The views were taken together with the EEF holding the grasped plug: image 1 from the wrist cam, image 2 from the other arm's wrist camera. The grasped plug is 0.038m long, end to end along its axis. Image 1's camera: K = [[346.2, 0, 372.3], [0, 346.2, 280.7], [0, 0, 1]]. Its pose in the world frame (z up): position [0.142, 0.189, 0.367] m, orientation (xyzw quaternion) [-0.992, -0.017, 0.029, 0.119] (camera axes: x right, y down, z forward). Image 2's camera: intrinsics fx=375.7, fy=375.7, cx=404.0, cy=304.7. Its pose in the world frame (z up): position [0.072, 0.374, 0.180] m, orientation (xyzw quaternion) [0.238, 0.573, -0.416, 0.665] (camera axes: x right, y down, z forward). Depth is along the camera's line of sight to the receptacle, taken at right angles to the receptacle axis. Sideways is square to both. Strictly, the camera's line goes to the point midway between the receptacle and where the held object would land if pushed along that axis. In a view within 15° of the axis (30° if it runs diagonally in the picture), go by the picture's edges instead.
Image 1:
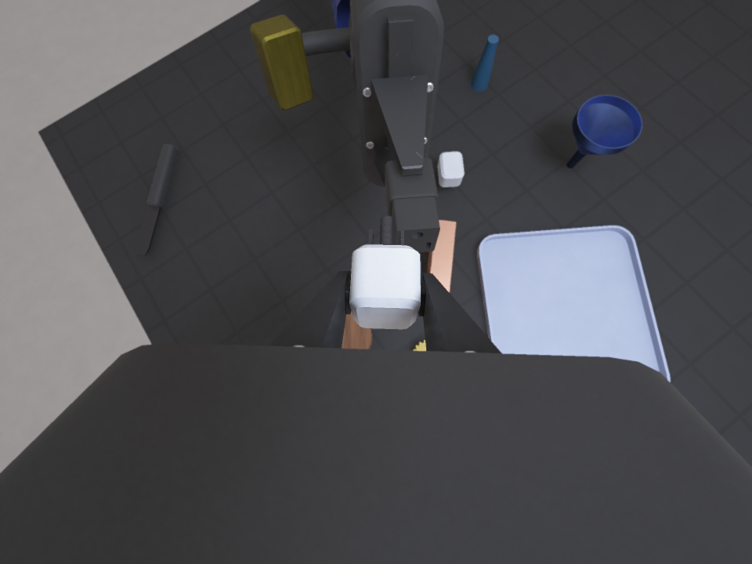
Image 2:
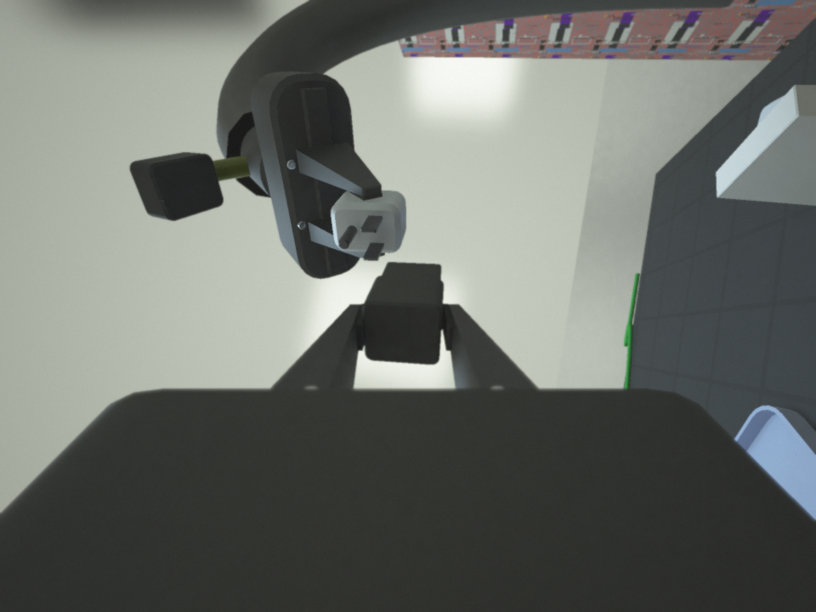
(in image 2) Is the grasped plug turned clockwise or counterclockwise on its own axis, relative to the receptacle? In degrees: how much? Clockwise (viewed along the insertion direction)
0°
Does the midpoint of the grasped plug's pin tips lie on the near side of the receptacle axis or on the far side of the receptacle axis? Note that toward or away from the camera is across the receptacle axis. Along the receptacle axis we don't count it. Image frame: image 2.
near side
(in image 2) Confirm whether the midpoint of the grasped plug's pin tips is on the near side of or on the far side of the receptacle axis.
near side
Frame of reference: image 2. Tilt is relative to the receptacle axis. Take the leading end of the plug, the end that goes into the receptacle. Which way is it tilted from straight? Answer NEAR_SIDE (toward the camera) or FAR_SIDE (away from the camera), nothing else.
FAR_SIDE
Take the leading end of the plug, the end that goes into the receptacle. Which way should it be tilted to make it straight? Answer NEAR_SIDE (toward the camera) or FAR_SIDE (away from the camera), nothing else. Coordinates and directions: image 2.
NEAR_SIDE
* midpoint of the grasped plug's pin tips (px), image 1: (386, 226)
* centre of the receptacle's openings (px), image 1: (416, 241)
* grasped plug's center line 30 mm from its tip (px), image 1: (385, 297)
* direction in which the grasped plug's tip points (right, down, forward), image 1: [0.04, -0.92, 0.38]
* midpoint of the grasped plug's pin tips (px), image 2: (356, 245)
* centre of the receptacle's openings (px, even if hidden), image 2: (413, 285)
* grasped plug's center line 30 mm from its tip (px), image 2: (371, 218)
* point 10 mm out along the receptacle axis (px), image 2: (415, 275)
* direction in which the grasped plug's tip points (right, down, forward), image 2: [-0.13, 0.55, -0.82]
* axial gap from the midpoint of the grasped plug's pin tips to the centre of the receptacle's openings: 5.3 mm
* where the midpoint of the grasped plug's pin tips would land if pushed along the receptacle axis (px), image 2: (353, 249)
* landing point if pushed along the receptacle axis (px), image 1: (385, 214)
